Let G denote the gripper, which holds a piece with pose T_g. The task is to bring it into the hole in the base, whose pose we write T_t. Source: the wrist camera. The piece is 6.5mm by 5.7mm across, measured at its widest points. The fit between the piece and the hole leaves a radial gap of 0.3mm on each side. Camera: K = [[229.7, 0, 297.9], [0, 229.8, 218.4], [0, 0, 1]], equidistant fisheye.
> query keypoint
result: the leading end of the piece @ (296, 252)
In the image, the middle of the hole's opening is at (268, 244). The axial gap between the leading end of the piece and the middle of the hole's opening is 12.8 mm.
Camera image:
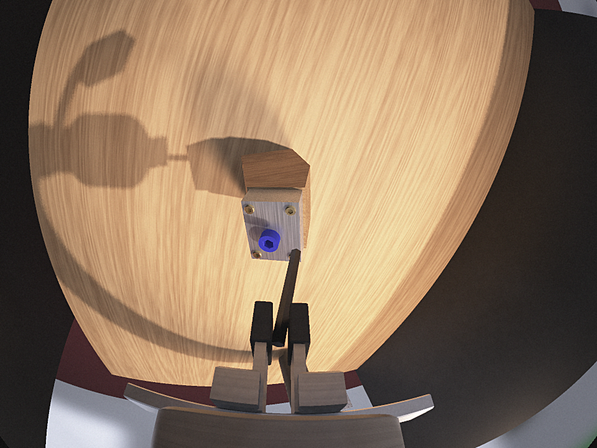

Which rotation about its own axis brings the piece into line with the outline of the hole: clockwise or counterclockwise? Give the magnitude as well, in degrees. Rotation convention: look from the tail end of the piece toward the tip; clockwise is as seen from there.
Can't tell exactly from this view: probably between 4 degrees clockwise and 29 degrees counterclockwise. I'd look again from closer, or from another side.
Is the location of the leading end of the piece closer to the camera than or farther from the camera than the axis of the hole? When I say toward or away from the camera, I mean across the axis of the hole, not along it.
closer
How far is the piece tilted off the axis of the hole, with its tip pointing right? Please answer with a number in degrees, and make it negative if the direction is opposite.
0
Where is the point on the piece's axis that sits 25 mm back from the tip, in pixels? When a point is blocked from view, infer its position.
(290, 283)
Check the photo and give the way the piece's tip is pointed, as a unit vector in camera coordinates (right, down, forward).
[0.12, -0.53, 0.84]
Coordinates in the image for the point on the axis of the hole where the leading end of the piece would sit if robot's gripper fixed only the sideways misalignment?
(263, 256)
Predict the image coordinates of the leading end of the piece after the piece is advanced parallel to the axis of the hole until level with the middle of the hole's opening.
(298, 239)
